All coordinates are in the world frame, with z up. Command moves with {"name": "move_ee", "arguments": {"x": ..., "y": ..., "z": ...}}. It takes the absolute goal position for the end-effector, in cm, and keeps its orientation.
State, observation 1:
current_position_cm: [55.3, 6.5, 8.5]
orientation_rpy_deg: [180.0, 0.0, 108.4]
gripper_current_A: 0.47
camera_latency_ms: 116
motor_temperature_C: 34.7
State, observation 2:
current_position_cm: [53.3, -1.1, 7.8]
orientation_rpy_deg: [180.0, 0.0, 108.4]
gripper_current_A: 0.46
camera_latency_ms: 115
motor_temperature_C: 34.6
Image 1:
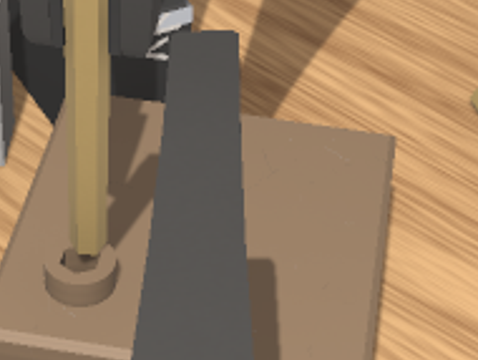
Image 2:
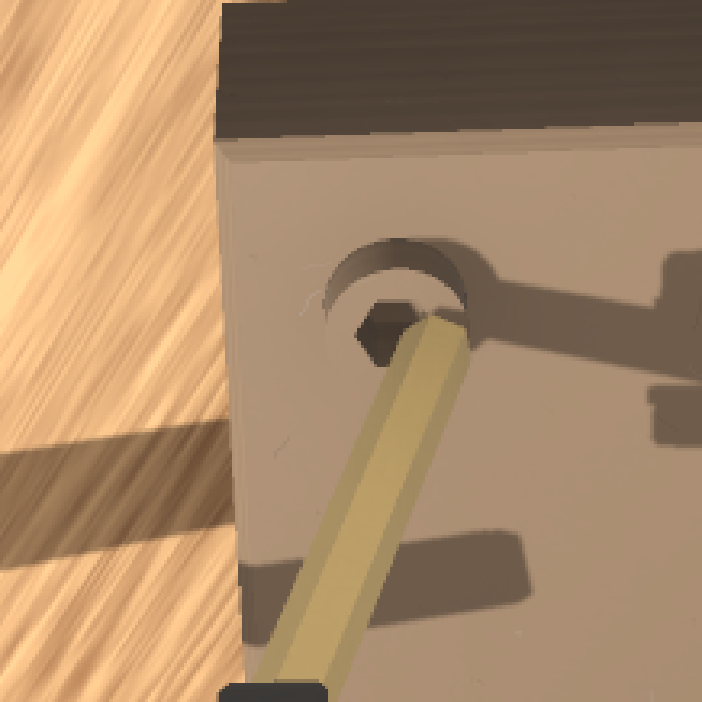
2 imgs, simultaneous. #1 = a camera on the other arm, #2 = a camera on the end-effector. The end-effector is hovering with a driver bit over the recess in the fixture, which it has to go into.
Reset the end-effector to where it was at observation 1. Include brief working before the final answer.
Now at [53.3, -1.1, 7.8]
Move by [2.0, 7.6, 0.7]
x: 53.3 + 2.0 = 55.3
y: -1.1 + 7.6 = 6.5
z: 7.8 + 0.7 = 8.5
Answer: {"name": "move_ee", "arguments": {"x": 55.3, "y": 6.5, "z": 8.5}}
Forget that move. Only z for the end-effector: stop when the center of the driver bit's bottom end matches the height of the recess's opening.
{"name": "move_ee", "arguments": {"x": 53.3, "y": -1.1, "z": 7.7}}
